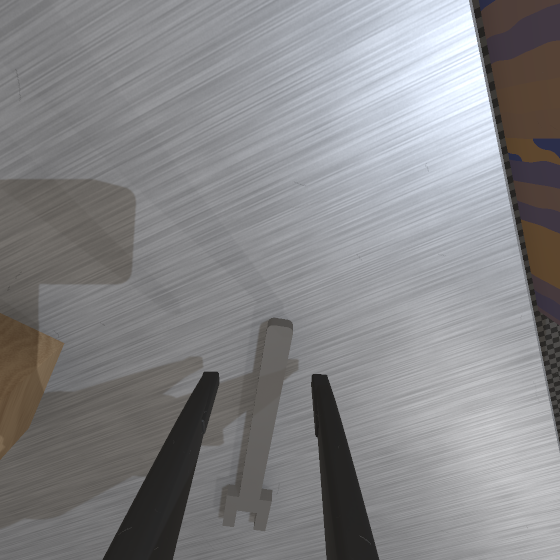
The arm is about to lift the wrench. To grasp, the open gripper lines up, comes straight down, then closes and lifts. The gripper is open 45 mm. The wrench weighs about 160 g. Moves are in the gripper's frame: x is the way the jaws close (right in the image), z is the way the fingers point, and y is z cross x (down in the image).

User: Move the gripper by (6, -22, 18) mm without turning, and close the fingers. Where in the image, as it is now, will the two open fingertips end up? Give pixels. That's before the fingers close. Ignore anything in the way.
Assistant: (234, 319) and (322, 321)

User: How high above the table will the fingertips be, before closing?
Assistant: 6 mm

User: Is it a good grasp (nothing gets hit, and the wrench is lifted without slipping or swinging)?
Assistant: No.
